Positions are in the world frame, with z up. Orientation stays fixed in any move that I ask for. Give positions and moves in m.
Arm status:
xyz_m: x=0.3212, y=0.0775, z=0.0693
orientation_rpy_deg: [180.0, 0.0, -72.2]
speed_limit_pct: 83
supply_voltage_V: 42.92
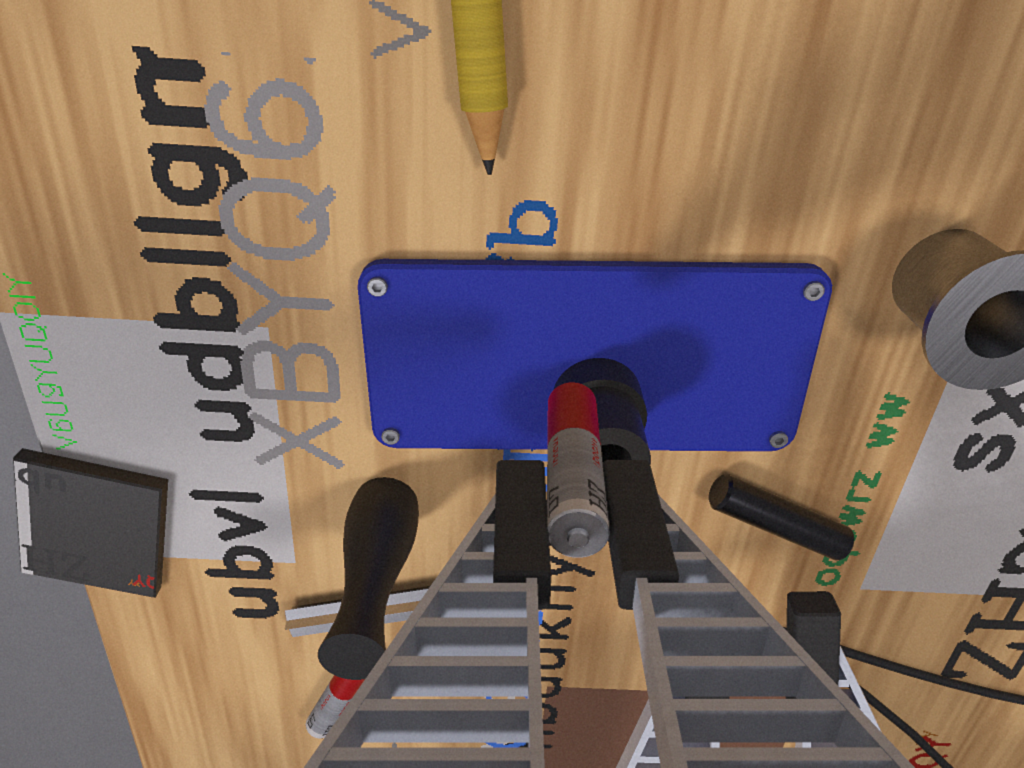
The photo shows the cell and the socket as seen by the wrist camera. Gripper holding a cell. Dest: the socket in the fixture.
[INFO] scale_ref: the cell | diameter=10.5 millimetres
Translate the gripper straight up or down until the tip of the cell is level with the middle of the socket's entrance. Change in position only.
x=0.0000, y=0.0000, z=-0.0083
